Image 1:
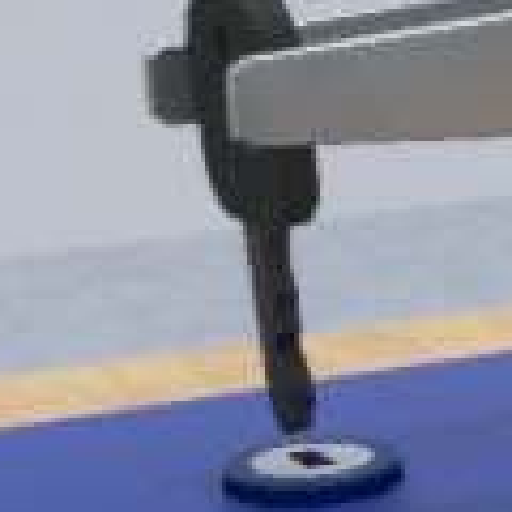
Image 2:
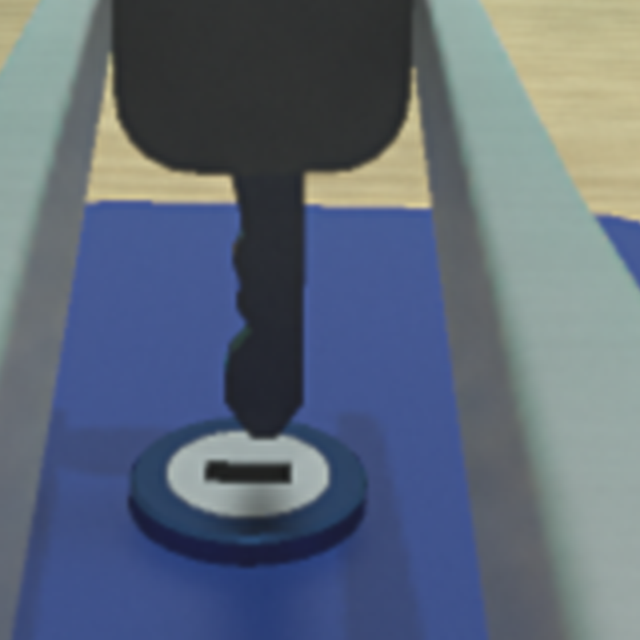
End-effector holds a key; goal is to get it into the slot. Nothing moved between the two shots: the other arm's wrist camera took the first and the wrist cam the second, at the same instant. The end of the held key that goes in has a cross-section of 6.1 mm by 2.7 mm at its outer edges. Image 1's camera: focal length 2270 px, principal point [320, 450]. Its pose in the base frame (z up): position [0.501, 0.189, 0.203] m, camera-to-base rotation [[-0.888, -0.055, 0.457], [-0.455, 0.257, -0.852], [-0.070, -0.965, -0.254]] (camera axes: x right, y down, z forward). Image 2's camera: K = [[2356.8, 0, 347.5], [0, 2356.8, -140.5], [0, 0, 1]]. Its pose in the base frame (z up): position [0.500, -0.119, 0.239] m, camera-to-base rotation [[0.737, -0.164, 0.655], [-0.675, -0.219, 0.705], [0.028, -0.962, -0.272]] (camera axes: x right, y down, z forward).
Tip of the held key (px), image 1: [296, 430]
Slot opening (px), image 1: [311, 459]
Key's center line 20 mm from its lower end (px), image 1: [267, 230]
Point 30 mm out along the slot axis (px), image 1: [289, 152]
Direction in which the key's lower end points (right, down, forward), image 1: [0.13, 0.95, 0.30]
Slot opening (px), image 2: [248, 473]
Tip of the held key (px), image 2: [264, 432]
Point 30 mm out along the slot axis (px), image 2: [255, 99]
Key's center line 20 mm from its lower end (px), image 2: [263, 179]
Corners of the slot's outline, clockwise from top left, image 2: [205, 461], [292, 463], [292, 485], [203, 483]
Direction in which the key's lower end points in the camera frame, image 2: [0.00, 0.98, 0.20]
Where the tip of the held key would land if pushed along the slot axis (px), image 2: [263, 466]
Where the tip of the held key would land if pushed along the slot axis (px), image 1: [298, 458]

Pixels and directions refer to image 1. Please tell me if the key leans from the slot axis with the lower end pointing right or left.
Right

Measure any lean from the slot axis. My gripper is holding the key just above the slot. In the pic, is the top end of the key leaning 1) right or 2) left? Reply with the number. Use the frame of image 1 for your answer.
2

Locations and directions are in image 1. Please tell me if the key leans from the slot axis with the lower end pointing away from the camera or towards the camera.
Away

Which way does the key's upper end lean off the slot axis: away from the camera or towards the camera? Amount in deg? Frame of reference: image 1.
3° towards

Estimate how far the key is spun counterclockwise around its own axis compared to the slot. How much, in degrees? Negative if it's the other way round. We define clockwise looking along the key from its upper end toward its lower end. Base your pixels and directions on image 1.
1

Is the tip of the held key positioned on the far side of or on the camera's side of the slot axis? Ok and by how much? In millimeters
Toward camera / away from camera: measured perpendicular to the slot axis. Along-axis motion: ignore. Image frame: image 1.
1 mm to the far side
